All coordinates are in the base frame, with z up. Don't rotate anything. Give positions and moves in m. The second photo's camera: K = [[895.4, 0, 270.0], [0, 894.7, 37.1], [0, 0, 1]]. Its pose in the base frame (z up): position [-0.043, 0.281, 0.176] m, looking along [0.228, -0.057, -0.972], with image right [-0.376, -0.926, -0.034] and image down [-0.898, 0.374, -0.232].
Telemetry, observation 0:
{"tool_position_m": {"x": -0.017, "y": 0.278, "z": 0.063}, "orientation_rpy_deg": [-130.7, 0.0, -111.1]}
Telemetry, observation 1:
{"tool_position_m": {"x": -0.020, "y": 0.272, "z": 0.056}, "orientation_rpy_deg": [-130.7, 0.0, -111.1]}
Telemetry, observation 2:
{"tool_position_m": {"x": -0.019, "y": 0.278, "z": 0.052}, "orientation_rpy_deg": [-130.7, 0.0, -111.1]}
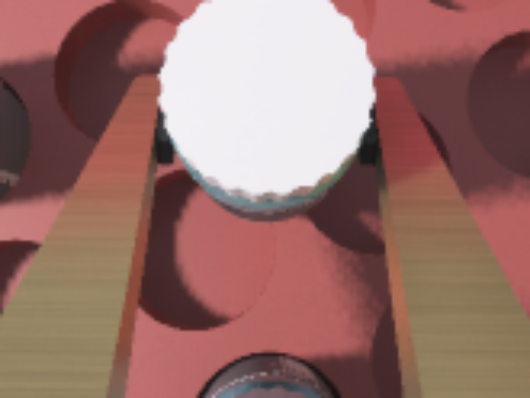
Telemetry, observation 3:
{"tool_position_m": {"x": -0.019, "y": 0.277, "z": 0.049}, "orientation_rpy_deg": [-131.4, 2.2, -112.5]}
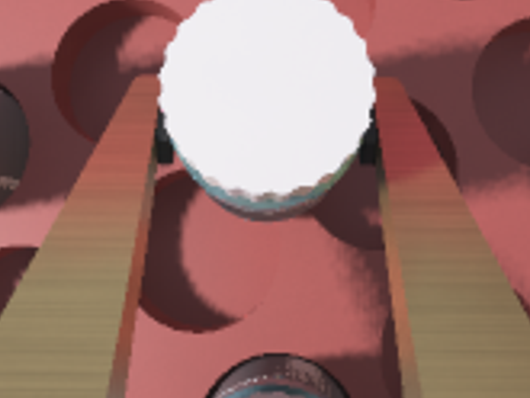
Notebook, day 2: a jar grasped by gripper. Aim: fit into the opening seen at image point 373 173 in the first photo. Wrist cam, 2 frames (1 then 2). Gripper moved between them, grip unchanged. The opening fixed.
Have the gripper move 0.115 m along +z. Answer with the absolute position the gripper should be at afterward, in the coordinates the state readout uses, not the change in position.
{"x": -0.019, "y": 0.277, "z": 0.164}
